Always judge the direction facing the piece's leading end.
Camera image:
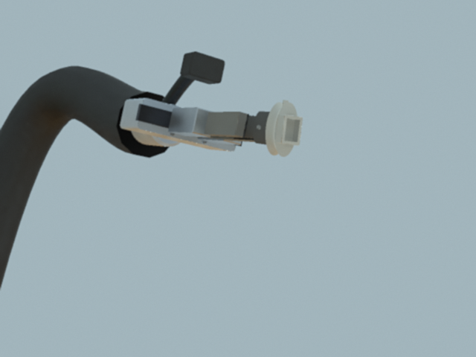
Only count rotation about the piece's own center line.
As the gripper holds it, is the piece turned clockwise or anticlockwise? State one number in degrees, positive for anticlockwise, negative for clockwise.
7

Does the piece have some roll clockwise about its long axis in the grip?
No
